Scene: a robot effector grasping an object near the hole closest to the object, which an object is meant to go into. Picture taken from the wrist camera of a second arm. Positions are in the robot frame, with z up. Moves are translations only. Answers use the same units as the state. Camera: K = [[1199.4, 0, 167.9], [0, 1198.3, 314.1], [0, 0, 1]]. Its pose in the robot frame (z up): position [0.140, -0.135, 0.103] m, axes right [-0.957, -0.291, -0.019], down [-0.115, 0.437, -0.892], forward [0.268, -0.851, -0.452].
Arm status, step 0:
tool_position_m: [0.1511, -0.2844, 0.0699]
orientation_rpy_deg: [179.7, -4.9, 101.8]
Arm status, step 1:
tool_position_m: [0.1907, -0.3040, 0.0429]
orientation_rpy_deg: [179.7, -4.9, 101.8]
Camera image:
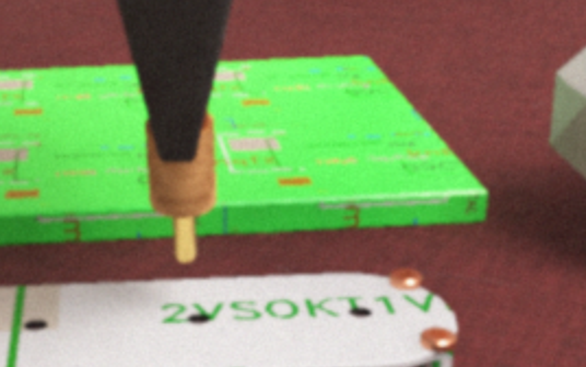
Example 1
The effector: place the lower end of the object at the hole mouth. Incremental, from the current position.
[-0.0030, 0.0026, -0.0099]

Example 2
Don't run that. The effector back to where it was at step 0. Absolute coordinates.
[0.1511, -0.2844, 0.0699]

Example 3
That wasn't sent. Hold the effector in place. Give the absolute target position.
[0.1907, -0.3040, 0.0429]
